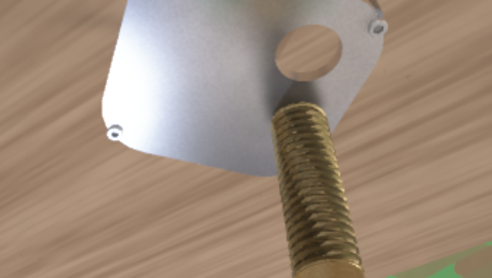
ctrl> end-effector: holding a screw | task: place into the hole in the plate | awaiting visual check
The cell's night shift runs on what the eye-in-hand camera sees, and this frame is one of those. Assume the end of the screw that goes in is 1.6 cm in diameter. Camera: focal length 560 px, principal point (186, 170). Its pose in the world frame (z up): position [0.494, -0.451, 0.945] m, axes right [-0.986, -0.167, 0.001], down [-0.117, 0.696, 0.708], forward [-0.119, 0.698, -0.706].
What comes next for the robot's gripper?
Tilt the screw's tail end 5° nearer to the camera, pivoting on its leading end. Move the screw 6.8 mm to the right and 20.5 mm nearer to the camera. Then push it straight in.
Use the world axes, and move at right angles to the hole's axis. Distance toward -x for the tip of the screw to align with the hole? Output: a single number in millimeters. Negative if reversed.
-3.9
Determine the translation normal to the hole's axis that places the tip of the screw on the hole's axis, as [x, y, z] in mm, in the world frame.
[3.9, -21.2, 0.0]
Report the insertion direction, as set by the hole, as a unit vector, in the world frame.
[0.00, 0.00, -1.00]
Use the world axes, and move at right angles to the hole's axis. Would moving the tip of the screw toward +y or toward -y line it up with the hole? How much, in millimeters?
21.2 mm -y
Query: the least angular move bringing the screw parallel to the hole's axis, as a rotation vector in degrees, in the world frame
[5, 1, 0]
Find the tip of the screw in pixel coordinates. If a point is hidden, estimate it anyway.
(298, 121)
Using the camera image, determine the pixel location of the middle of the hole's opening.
(308, 54)
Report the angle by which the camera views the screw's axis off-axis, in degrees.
46
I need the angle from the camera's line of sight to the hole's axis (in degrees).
35
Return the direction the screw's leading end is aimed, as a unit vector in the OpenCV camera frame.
[-0.01, -0.77, 0.64]
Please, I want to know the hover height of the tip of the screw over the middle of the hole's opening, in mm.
0.8
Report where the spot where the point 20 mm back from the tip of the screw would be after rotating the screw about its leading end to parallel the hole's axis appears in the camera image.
(309, 172)
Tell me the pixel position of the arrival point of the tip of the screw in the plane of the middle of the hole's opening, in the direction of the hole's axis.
(297, 119)
